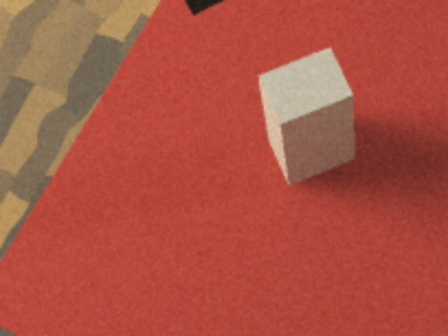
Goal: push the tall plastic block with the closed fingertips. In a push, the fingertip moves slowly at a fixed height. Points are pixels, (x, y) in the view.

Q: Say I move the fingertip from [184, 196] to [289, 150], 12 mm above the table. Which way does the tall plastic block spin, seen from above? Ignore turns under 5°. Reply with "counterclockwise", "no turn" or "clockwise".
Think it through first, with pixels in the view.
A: In the view, it goes mostly right.
The center of mass is at [308, 119]. Projected to the push's height, it's at [310, 140].
The push's line passes through the center of mass.
Pushing right, through the center of mass, slides it with almost no turn.
Answer: no turn
